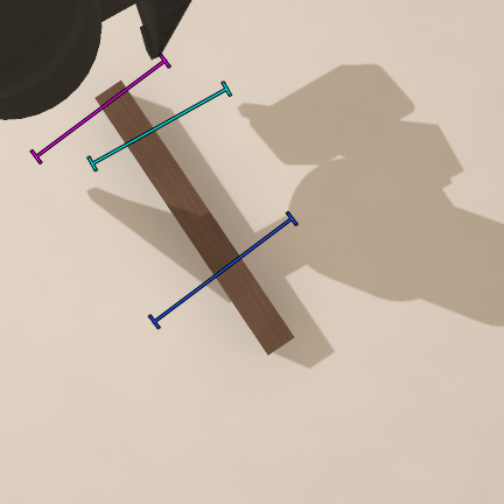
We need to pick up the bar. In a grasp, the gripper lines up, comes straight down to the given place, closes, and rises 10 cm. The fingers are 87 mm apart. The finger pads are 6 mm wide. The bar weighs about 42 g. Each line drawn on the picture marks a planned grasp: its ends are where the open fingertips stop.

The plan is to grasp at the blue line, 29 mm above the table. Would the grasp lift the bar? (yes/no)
no
